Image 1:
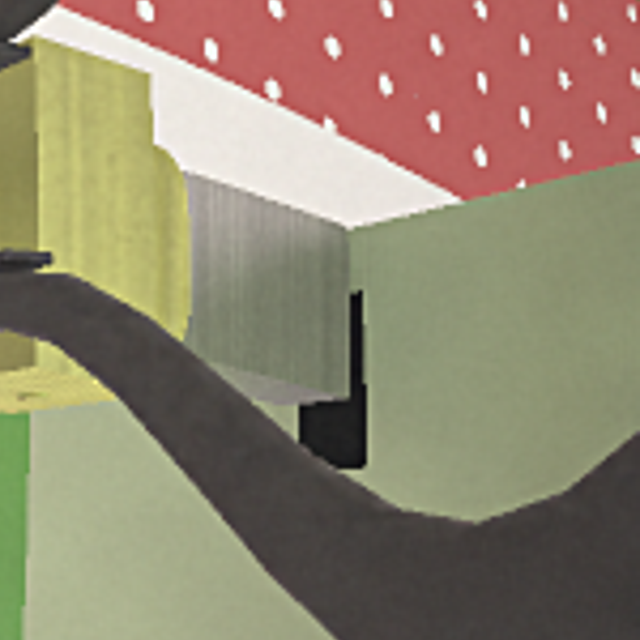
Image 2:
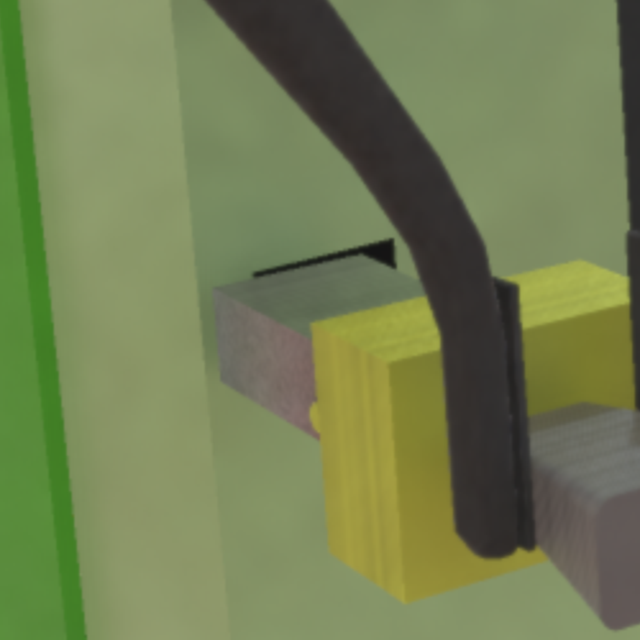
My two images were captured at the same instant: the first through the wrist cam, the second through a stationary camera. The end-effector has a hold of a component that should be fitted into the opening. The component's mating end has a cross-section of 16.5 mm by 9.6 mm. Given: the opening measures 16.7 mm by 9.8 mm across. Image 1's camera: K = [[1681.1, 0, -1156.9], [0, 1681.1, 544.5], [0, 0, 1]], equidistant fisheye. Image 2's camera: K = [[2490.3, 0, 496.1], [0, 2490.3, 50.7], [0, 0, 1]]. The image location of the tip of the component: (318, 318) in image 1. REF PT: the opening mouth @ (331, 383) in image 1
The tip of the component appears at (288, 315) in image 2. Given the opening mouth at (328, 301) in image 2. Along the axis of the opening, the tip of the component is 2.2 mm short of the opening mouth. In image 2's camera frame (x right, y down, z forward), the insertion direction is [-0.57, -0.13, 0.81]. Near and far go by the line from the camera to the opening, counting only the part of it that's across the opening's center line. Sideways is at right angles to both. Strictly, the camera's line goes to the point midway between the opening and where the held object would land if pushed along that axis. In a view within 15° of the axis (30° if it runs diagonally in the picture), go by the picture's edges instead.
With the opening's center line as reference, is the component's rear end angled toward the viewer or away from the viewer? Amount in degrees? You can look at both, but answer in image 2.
3° toward
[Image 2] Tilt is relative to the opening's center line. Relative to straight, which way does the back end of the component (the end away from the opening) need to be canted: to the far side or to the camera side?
Far side
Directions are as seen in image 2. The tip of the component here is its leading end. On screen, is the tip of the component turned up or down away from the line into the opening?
up
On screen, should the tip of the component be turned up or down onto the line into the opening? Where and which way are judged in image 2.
down
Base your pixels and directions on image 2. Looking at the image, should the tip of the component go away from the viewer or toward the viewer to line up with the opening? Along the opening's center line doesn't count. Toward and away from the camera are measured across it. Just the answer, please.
Away
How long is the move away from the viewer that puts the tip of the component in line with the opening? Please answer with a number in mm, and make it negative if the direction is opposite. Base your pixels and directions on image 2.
+5
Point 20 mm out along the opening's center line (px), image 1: (200, 360)
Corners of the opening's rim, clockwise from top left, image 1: (294, 303), (362, 290), (366, 468), (298, 472)
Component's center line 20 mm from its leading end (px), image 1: (184, 278)
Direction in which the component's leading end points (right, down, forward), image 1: [0.99, 0.12, -0.03]
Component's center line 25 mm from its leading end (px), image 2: (411, 379)
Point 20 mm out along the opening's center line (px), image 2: (437, 344)
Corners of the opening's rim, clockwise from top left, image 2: (252, 272), (394, 237), (401, 328), (260, 367)
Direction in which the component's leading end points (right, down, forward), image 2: [-0.52, -0.14, 0.84]
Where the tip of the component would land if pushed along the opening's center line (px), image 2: (277, 310)
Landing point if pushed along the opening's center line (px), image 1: (331, 321)
